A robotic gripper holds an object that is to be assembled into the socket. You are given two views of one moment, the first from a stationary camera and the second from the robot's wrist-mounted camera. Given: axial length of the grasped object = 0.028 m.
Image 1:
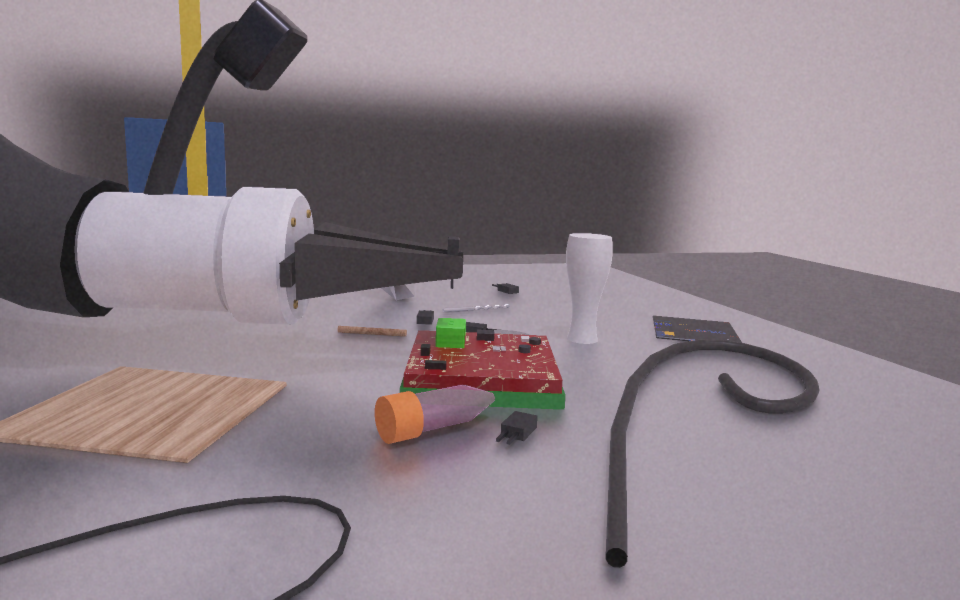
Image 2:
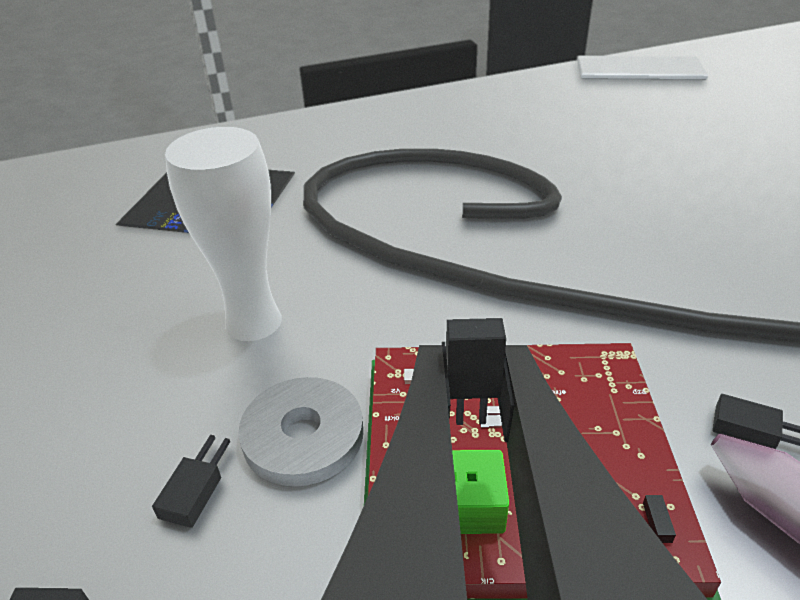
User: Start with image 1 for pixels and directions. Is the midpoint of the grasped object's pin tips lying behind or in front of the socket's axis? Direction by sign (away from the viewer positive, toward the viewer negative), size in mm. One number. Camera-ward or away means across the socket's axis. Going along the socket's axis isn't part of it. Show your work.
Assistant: Image 1: leading end at (451, 287), socket at (451, 322)
Image 2: leading end at (470, 421), socket at (461, 476)
Let g be the gap along the axis, d the offset away from image 1's camera, and s the offset to the right in image 1
s ≈ -0.4 mm
In image 1 it looks 19.9 mm out along the axis: 0.97 g + 0.25 d = 19.9
In image 2 it looks 1.6 mm across the axis (right is positive): -0.99 d - 0.13 s = 1.6
Solving: g = 20.9 mm, d = -1.6 mm
Answer: -1.6

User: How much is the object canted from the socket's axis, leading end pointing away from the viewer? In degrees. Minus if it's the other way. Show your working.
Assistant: If it were straight, the object would be seen about 78° from end-on
It's seen about 78° from end-on
Its top leans 78 - 78 = 0°
Answer: 0

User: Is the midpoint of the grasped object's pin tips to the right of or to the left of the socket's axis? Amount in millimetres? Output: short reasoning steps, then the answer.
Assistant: Leading end at (451, 287), socket at (451, 322)
Gap along the axis ≈ 21.0 mm
Pushed straight in, it lands at (450, 323)
Its miss has a component of 0.6 px to the left
Scale that way ≈ 1.74 px/mm
Offset = 0.6 / 1.74 = 0.3 mm
Answer: 0.3 mm left
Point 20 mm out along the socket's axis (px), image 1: (452, 288)
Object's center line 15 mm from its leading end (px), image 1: (452, 261)
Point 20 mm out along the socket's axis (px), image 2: (463, 423)
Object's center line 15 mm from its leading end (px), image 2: (473, 375)
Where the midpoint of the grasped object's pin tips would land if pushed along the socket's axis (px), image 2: (467, 477)
